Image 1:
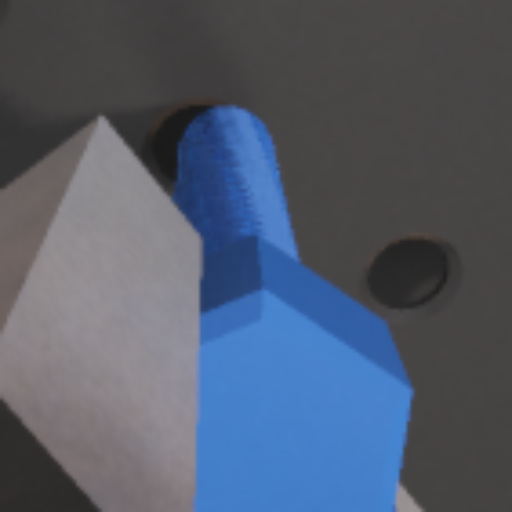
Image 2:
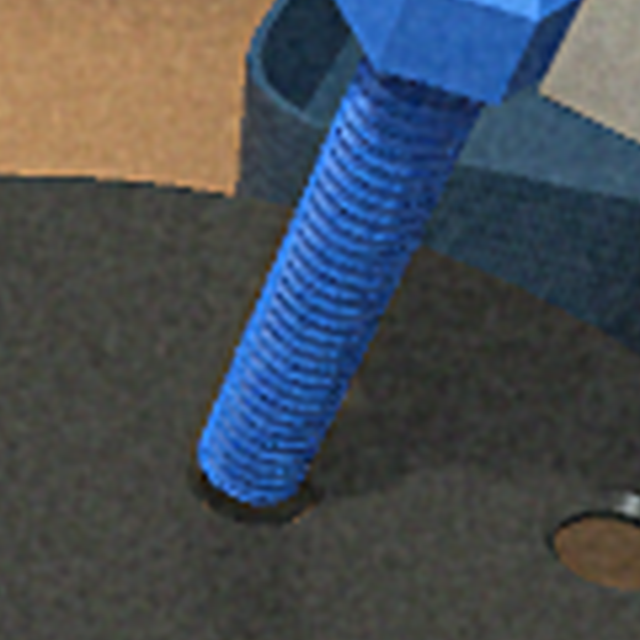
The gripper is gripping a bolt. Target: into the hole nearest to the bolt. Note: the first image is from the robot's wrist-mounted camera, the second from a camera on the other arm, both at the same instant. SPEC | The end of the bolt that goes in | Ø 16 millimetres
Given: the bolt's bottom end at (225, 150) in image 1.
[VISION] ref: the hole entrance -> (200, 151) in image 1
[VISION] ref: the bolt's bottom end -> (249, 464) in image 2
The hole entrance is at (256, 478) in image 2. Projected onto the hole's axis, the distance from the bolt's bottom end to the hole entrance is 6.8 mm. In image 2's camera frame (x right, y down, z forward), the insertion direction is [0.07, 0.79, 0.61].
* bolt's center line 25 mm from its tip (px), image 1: (228, 194)
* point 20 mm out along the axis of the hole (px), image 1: (216, 207)
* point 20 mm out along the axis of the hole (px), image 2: (266, 375)
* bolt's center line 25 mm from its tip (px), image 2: (301, 349)
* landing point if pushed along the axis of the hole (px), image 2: (245, 499)
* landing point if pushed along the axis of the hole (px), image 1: (220, 132)

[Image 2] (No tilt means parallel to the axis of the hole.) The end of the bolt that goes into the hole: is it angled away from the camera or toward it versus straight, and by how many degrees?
Away from the camera, 5.9°

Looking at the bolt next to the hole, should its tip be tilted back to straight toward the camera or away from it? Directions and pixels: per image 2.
Its tip should be tilted back toward the camera.

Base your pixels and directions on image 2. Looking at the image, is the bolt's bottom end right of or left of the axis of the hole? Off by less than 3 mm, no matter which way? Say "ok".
ok

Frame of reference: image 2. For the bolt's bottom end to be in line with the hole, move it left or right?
right

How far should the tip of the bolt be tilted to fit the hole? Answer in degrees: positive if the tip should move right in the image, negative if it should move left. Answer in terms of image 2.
+12.7°

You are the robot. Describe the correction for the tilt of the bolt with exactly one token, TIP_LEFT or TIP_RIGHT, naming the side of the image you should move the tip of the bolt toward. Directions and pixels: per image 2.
TIP_RIGHT

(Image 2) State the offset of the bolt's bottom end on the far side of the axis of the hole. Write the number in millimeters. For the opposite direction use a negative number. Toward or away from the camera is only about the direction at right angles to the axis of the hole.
-4.8

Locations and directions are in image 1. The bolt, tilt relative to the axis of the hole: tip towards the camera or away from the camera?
away

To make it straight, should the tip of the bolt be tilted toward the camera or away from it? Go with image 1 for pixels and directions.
The tip should be tilted 13.3° toward the camera.
